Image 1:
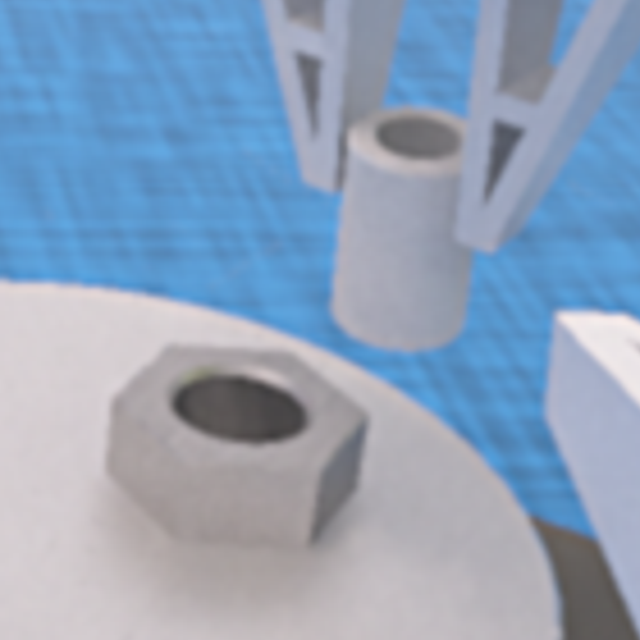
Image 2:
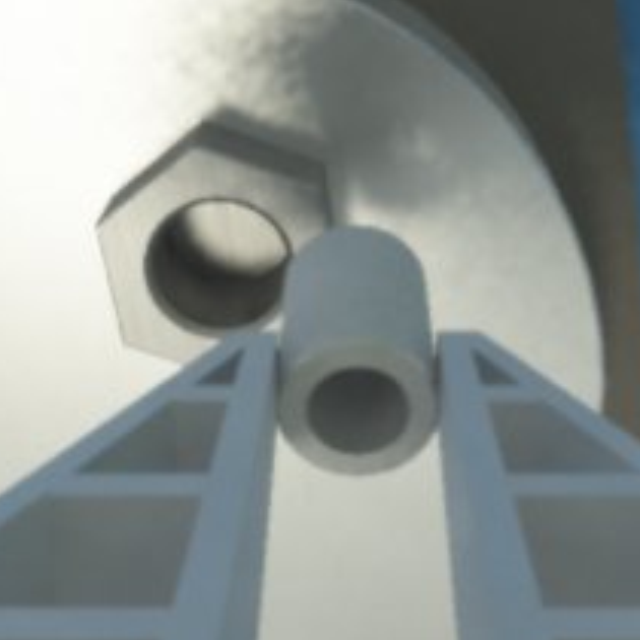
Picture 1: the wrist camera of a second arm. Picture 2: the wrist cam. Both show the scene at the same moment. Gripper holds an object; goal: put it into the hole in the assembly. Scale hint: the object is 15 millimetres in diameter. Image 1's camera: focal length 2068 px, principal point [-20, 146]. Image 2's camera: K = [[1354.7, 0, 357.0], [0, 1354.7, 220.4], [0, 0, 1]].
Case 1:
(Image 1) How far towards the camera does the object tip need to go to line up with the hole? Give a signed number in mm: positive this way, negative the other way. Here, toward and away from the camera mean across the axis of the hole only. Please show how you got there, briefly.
Image 1: tip at [398, 312], hole at [241, 402]
Image 2: tip at [355, 288], hole at [219, 269]
Let g be the gap along the axis, d the offset away from image 1's camera, and s the offset to the right in image 1
s ≈ 16.4 mm
In image 1 it looks 12.8 mm out along the axis: 0.86 g + 0.52 d - 0.02 s = 12.8
In image 2 it looks -1.7 mm out along the axis: 0.37 g - 0.67 d - 0.64 s = -1.7
Solving: g = 17.4 mm, d = -3.5 mm
Answer: -3.5

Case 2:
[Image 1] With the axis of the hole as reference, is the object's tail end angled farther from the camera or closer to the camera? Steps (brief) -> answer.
Tip at [398, 312]
20 mm back along its center line: [415, 162]
If it were straight, that would be at [424, 154]
The difference has a component of 8.1 px closer to the camera
At about 3.71 px/mm, that's 8.1 / 3.71 = 2.2 mm
Its tail end leans asin(2.2 / 20) = 6° that way, so its tip points farther from the camera
Answer: Closer
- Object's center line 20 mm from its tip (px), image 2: [357, 392]
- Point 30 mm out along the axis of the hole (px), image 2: [190, 380]
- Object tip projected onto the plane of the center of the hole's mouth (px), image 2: [355, 233]
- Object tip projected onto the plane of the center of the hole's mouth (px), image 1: [376, 441]
